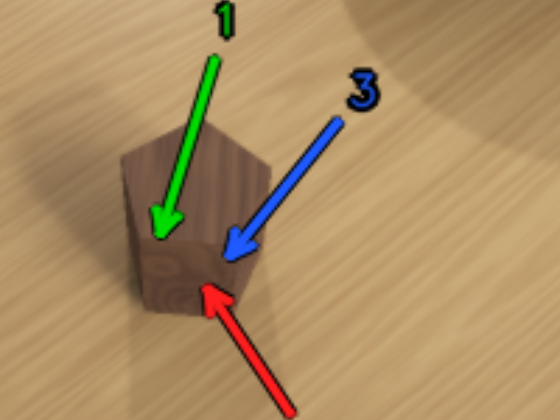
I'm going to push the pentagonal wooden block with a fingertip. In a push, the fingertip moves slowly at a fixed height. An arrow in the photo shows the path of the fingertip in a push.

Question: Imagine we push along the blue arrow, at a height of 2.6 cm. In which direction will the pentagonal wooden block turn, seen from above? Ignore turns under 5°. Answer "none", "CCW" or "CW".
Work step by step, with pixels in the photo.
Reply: The push goes from (338, 121) to (230, 255).
In the photo, it goes mostly down.
The center of mass is at (193, 224). Projected to the push's height, it's at (193, 209).
The push's line passes right of the center of mass.
Pushing down, right of the center of mass, turns it clockwise.
Answer: CW
